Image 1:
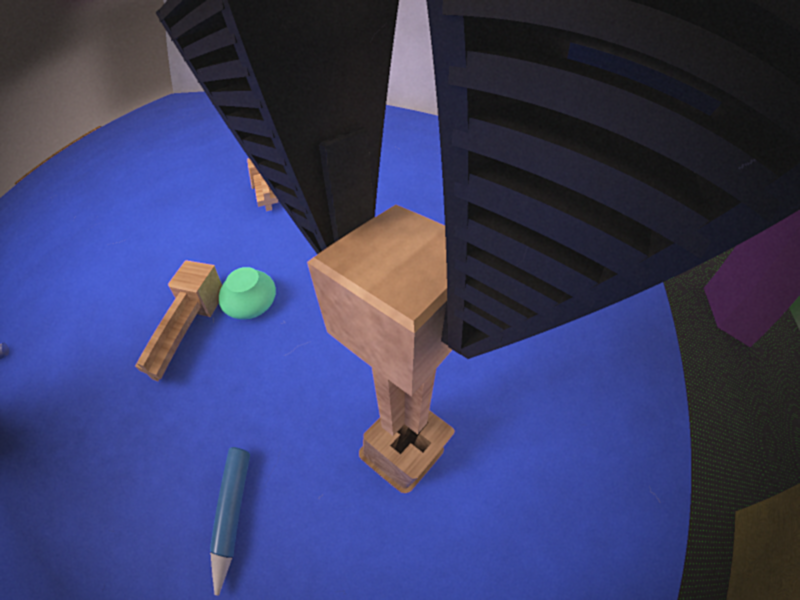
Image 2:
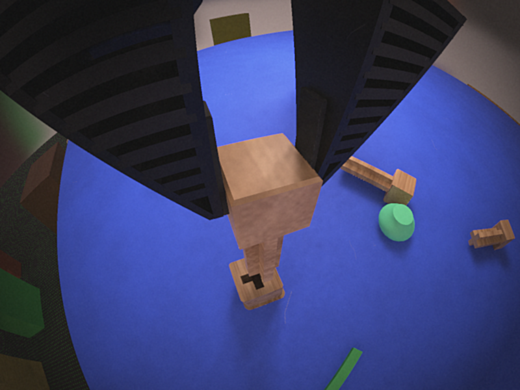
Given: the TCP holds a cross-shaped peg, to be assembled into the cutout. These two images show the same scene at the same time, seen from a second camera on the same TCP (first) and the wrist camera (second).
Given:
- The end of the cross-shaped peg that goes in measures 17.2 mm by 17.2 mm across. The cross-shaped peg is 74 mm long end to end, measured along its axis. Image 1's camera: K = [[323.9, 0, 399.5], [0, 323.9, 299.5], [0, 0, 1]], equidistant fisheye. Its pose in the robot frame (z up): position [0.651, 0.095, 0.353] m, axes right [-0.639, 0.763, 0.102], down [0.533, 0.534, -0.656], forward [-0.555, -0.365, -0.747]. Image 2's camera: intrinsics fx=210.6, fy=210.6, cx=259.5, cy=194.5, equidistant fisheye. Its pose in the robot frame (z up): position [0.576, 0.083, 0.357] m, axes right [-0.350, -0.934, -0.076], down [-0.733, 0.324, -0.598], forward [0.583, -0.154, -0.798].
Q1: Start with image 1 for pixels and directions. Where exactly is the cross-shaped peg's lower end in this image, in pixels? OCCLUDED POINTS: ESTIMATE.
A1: (403, 414)
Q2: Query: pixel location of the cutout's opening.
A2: (409, 434)
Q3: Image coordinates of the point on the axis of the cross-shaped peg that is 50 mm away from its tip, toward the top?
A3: (403, 332)
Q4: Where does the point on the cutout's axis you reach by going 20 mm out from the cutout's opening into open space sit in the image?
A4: (417, 416)
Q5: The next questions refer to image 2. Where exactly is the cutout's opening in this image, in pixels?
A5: (255, 275)
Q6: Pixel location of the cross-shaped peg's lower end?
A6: (262, 267)
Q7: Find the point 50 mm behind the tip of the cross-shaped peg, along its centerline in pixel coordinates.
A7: (262, 213)
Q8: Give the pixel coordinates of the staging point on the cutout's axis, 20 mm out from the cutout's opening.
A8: (251, 265)
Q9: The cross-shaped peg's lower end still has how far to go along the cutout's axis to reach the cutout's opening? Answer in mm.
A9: 11.5 mm
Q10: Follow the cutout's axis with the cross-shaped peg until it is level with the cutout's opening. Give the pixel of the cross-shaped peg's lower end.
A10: (263, 273)
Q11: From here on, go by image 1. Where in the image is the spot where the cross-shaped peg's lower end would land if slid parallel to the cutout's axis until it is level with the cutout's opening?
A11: (400, 424)
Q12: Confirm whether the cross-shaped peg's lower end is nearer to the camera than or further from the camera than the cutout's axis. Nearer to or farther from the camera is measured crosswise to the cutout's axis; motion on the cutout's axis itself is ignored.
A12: further
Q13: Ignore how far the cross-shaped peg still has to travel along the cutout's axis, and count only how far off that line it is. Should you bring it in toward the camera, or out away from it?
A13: In toward the camera
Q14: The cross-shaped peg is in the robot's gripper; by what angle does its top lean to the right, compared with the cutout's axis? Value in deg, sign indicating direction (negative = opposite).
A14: -6.3
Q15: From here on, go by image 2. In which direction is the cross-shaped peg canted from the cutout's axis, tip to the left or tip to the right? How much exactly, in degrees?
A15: left, 5.1°
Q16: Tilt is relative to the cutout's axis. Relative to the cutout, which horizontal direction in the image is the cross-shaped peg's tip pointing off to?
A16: Left
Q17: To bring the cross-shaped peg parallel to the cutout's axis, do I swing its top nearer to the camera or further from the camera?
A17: nearer
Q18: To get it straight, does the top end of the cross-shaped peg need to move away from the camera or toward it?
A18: Toward
